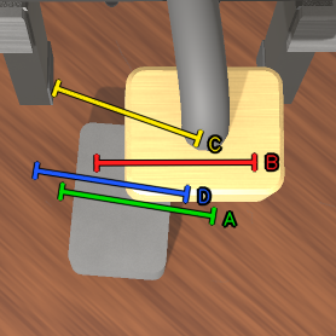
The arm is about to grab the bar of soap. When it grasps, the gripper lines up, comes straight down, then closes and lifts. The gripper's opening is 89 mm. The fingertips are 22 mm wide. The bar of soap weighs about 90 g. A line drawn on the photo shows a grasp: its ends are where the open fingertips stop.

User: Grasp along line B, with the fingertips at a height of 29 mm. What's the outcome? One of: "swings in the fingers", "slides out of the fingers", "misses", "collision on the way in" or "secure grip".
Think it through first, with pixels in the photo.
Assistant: Open fingertips: (96, 163) and (254, 162)
Way in: clear.
Between the pads: nothing. They close 4 mm short of it.
Answer: misses
